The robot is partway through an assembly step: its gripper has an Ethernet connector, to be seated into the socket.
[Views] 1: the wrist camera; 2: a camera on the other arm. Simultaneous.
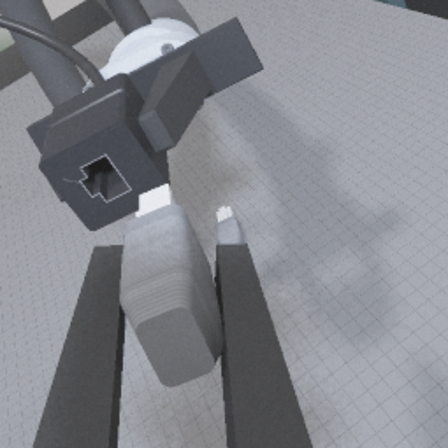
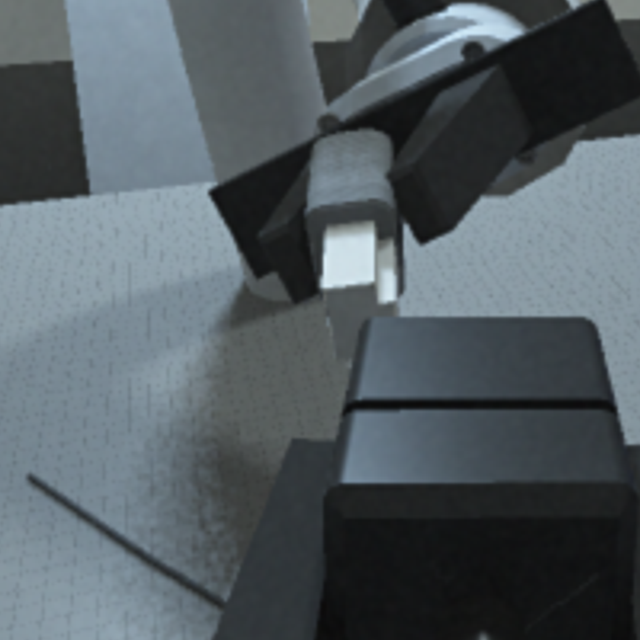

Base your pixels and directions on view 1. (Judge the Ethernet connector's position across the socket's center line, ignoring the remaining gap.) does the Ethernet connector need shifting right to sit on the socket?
no
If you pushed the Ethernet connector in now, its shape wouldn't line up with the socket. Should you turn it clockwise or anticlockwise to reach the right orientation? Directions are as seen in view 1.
Turn it anticlockwise.
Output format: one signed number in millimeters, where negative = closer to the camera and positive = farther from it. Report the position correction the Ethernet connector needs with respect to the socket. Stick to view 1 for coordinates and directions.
7.8
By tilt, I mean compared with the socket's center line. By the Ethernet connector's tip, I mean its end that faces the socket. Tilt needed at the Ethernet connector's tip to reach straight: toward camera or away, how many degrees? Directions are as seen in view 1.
Toward, 11°
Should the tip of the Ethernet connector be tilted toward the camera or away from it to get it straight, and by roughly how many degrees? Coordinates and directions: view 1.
Toward the camera, 11°
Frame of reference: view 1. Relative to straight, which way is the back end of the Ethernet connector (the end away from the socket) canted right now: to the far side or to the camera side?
Camera side
